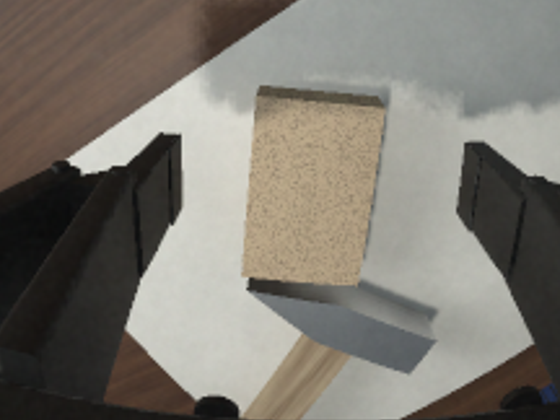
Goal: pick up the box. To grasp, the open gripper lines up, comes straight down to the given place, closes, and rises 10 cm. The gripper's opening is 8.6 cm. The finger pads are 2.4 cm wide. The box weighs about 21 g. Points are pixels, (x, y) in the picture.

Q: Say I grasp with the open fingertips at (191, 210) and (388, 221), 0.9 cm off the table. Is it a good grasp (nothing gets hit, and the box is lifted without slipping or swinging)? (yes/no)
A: yes
